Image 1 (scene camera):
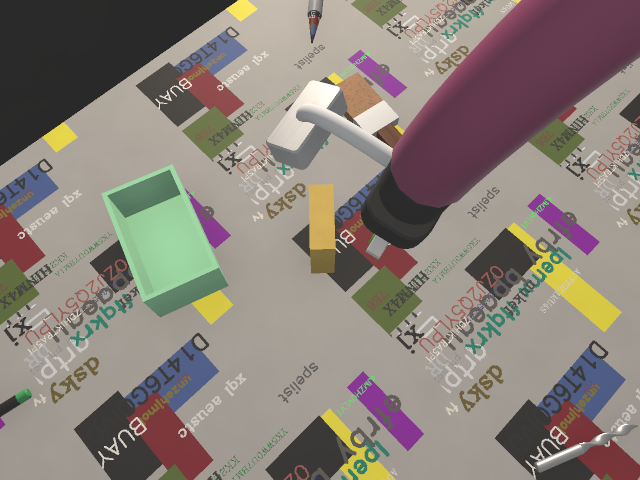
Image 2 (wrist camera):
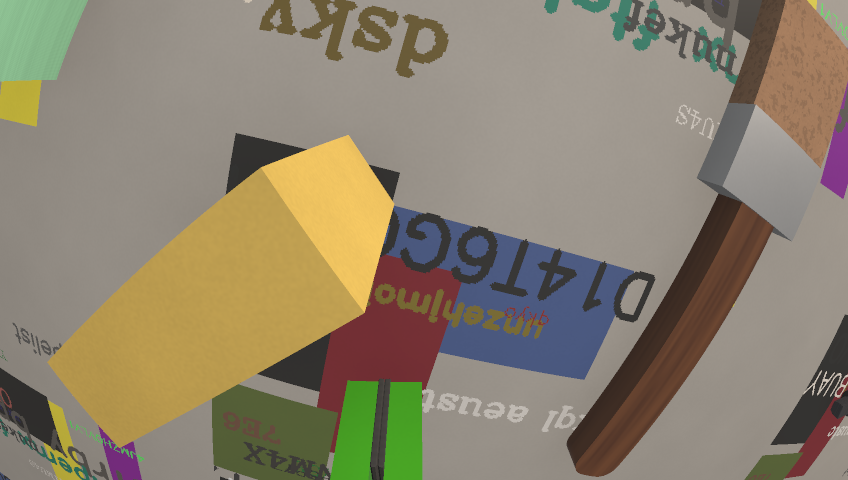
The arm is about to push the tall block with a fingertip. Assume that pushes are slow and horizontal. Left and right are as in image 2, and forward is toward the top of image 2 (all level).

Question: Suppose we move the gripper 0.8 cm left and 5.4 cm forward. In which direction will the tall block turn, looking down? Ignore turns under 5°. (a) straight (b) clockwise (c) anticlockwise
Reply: c

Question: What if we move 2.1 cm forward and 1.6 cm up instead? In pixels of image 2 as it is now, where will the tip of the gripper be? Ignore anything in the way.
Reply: [376, 358]
